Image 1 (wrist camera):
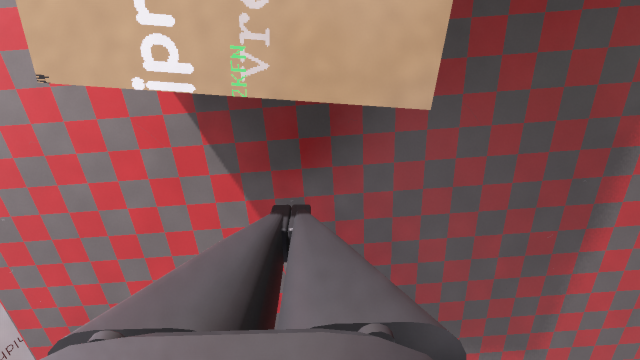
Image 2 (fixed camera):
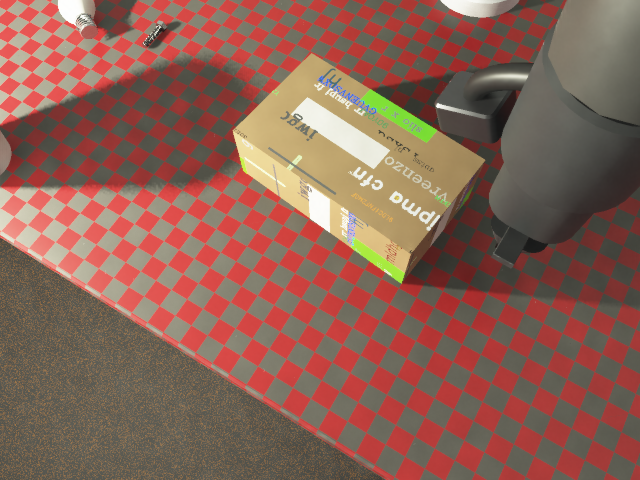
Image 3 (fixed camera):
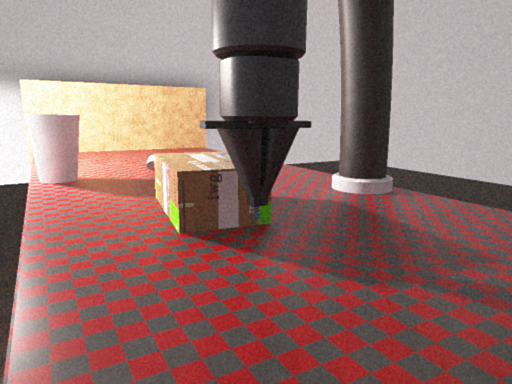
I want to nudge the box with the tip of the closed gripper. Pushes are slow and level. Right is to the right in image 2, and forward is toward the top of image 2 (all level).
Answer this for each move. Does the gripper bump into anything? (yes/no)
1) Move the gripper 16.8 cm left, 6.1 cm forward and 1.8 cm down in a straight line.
yes
